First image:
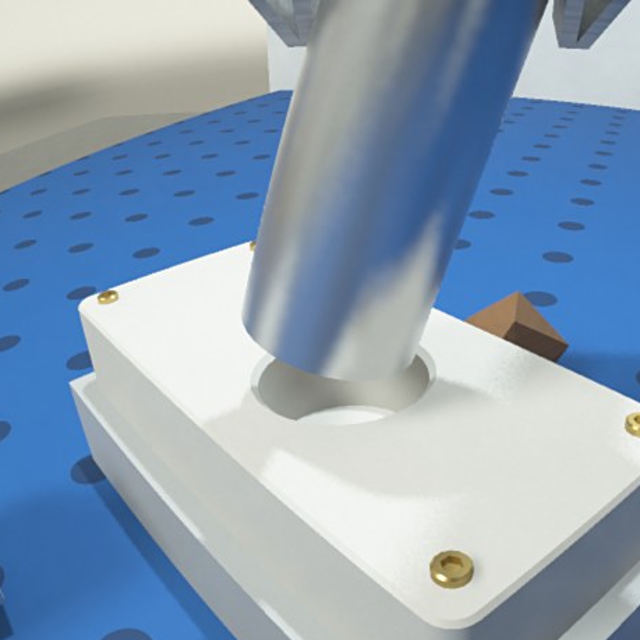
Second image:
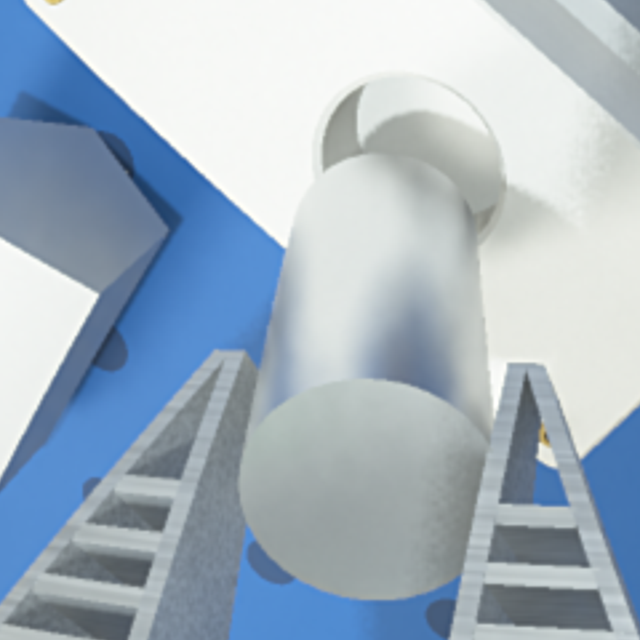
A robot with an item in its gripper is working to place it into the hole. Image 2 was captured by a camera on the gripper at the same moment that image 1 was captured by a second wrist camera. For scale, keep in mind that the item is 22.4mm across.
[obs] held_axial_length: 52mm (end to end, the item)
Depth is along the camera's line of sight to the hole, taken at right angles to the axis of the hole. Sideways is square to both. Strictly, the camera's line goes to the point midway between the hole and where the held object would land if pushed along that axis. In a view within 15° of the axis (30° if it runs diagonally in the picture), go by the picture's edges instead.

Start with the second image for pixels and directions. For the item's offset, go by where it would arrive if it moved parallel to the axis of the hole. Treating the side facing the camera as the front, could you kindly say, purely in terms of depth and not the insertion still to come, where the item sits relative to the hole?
Behind it

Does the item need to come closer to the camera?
Yes.

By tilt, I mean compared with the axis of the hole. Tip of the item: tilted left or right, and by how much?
Left by 13°

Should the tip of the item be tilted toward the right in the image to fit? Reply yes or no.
yes

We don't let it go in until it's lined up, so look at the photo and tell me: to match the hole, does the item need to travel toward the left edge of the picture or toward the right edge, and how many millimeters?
Toward the left edge, 3.4 mm

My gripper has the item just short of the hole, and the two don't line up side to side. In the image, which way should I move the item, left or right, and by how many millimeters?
Left, 3.4 mm
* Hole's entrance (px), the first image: (342, 370)
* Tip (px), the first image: (329, 327)
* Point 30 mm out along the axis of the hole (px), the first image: (329, 154)
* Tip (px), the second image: (384, 242)
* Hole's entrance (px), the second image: (406, 171)
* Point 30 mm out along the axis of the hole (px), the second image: (313, 280)
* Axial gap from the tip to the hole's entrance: 9.4 mm
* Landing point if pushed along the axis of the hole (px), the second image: (409, 211)
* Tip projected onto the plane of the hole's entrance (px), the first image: (334, 391)
